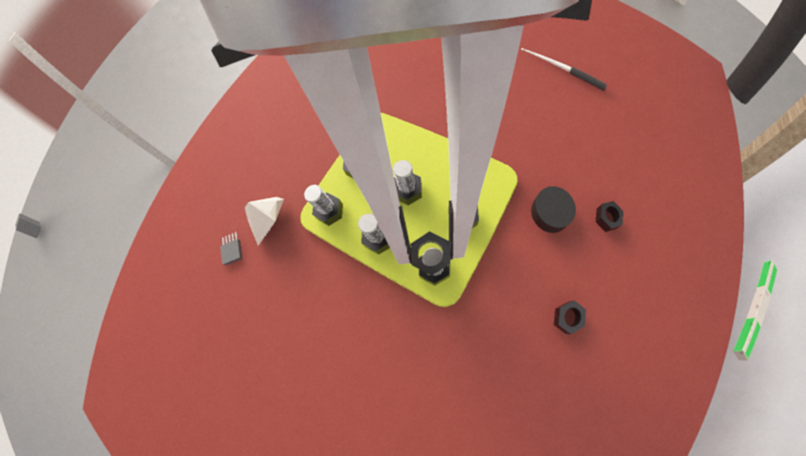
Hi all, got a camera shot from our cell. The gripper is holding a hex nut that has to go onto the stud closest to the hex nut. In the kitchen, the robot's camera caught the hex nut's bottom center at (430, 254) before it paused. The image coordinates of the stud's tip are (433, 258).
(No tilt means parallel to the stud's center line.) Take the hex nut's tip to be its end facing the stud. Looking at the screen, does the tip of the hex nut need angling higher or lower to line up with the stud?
Lower

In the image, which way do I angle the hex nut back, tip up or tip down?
Tip down

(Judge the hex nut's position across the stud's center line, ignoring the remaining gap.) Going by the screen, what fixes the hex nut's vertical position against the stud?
Bring it lower

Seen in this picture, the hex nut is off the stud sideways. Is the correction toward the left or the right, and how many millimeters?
Toward the right, 1.1 mm

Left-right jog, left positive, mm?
-1.1 mm

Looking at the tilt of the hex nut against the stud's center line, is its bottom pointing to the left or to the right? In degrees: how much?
1 degree left
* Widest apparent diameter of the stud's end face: 21 px
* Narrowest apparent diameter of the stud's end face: 21 px
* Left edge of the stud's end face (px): (422, 258)
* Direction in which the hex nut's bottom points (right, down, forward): [0.11, 0.14, 0.98]
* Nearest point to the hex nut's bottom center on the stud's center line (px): (433, 256)
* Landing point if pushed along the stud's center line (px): (431, 256)
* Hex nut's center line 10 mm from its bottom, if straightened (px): (430, 250)
